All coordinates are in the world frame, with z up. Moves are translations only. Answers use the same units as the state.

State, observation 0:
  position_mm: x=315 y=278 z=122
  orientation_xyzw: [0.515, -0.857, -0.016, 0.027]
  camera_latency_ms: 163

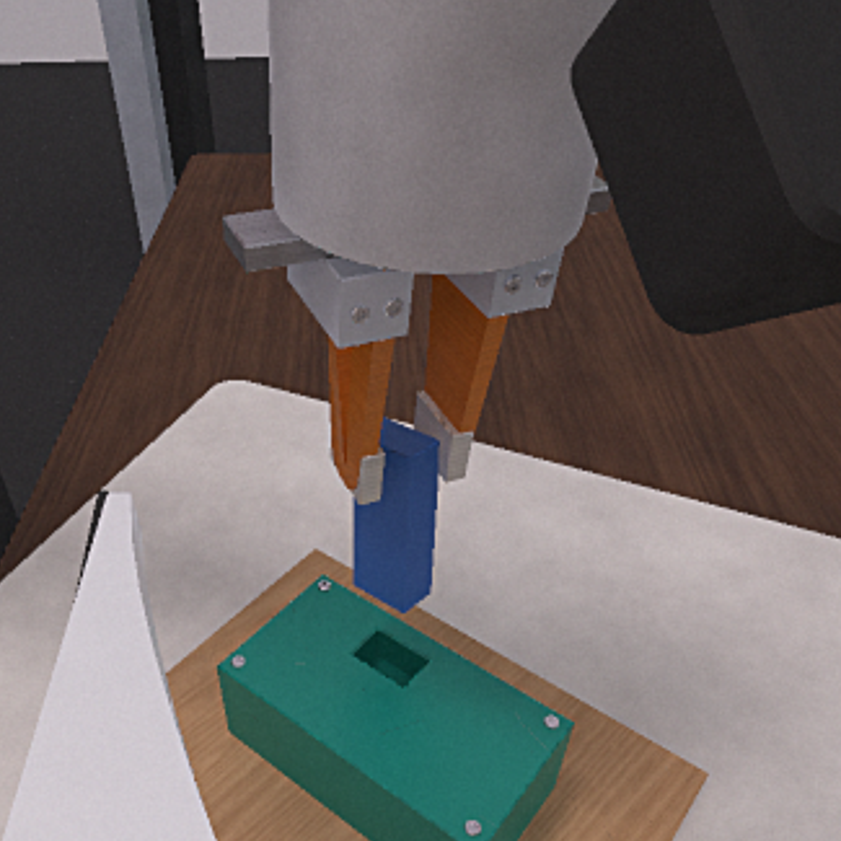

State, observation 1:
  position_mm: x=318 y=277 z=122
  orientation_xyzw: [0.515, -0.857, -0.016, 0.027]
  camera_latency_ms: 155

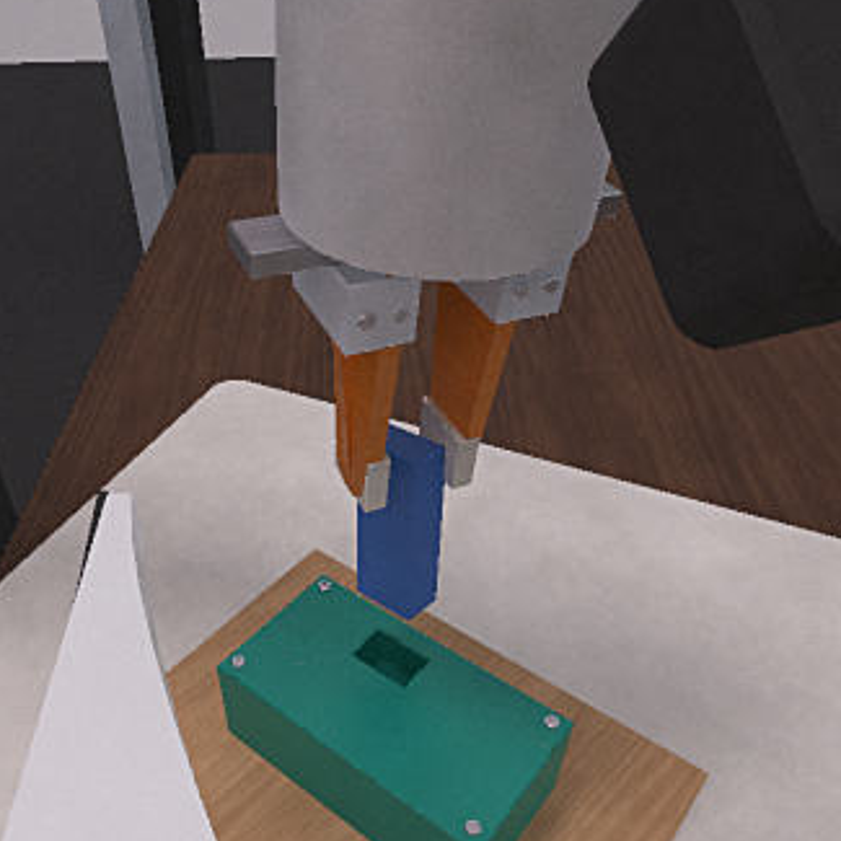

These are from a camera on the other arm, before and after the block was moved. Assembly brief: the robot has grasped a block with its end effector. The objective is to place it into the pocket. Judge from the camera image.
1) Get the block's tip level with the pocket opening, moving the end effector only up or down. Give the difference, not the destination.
x=0 y=0 z=-29
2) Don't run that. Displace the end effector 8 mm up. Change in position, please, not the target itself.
x=0 y=0 z=8
